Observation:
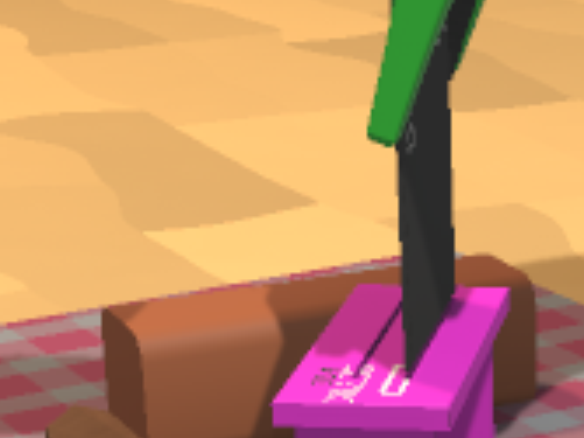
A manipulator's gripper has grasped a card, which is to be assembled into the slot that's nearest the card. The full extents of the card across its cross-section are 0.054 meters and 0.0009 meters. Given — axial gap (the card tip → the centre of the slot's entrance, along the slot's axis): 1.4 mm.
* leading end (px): (431, 329)
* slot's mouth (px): (431, 336)
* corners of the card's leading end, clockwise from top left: (450, 294), (454, 294), (410, 369), (405, 369)
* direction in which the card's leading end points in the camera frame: [0.02, 0.93, 0.36]
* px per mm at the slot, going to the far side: 1.5
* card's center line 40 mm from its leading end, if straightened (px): (425, 126)
